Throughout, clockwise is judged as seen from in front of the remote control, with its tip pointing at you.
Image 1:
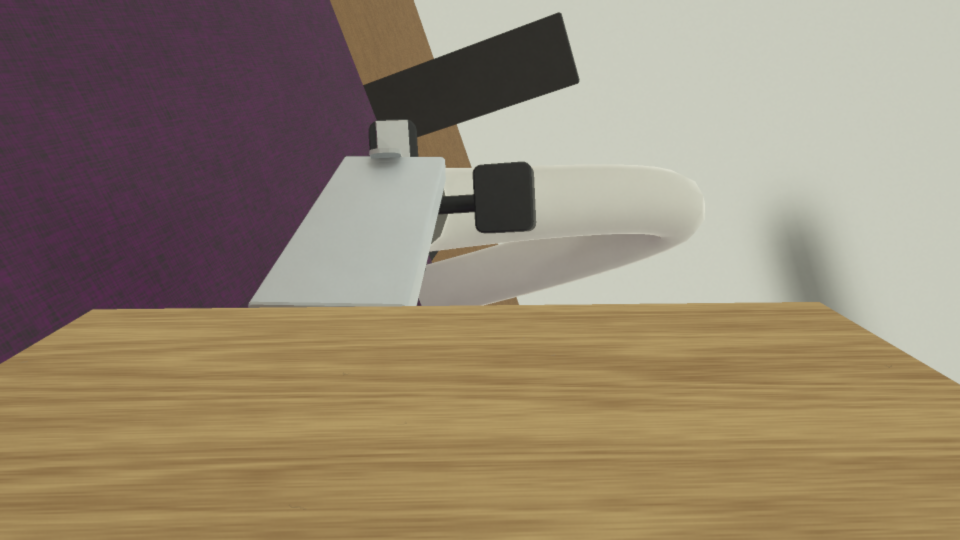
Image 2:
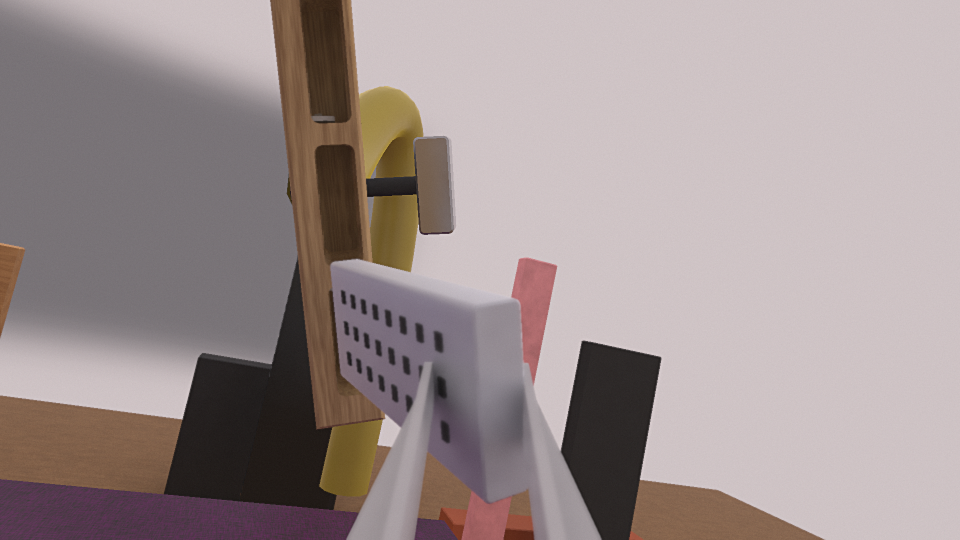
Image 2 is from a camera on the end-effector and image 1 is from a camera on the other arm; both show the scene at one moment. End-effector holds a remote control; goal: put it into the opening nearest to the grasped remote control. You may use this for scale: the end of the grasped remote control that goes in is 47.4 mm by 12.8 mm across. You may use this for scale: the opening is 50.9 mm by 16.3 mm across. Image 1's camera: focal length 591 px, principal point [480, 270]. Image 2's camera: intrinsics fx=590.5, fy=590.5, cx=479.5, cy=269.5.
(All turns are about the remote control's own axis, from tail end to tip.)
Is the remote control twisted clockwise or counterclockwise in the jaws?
Clockwise

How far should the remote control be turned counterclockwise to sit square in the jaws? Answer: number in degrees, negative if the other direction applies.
5
